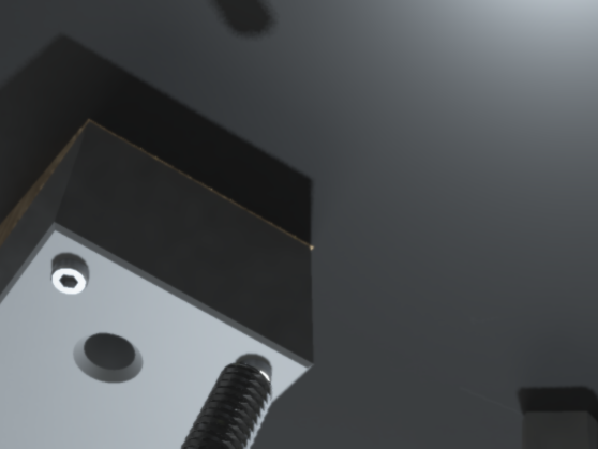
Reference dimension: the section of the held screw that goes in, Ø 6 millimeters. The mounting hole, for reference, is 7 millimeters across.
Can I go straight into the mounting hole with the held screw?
Not yet. Swing the held screw's back end 19° right and 2° closer to the camera, pivoting on its tip. Shift the held screw 16.6 mm left and 19.0 mm farther from the camera. Then guide it straight in.
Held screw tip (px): (247, 382)
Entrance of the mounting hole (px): (107, 358)
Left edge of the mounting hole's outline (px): (81, 353)
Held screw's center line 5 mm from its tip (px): (229, 419)
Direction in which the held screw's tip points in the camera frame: [0.45, -0.44, 0.77]
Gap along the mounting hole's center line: 16.3 mm
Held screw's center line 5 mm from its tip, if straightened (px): (245, 423)
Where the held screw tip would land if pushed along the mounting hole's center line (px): (253, 273)
